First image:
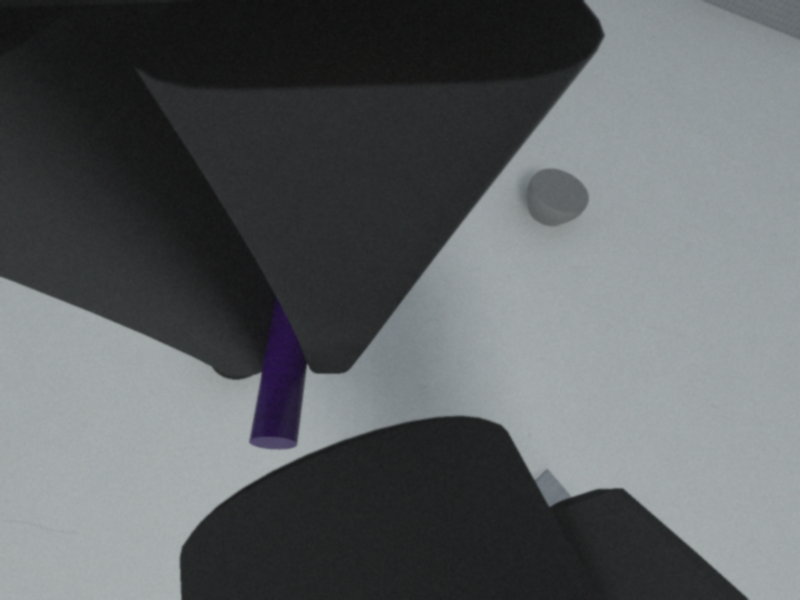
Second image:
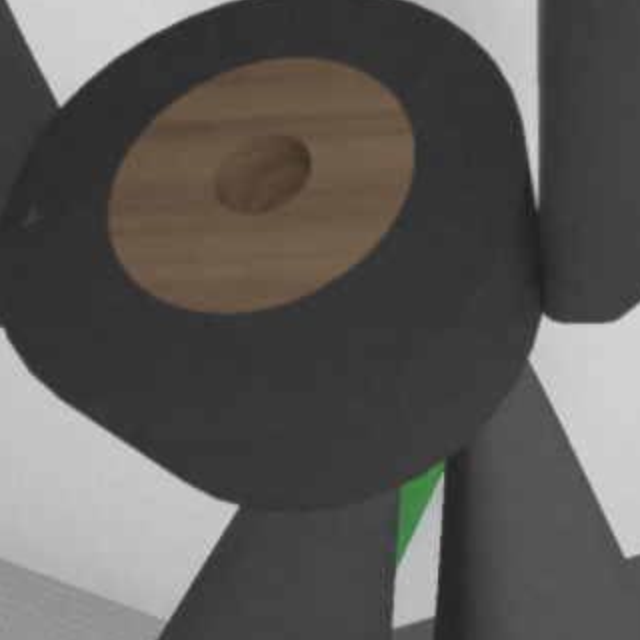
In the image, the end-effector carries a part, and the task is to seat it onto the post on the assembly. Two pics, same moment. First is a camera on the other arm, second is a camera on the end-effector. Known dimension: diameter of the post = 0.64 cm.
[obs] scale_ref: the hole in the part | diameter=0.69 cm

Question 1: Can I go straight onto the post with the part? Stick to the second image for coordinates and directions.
Not yet. Swing the part's rear end 19.0° right and 8.7° away from the camera, pivoting on its leading end. Shift the part 0.0117 m right and 0.0072 m away from the camera. Then guide it straight on.
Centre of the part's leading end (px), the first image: (360, 498)
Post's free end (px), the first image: (273, 443)
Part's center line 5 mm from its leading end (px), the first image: (373, 544)
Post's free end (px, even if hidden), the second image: (461, 301)
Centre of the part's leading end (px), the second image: (334, 290)
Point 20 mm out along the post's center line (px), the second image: (507, 177)
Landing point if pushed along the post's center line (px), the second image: (326, 334)
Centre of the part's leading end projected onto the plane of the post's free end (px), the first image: (362, 431)
